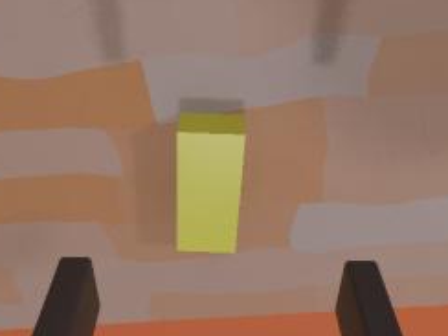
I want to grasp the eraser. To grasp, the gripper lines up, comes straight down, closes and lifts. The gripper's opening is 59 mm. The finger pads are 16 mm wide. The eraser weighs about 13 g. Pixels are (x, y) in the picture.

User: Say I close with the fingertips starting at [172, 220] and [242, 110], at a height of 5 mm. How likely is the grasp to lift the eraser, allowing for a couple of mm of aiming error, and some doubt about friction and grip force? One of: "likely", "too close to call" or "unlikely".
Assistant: unlikely
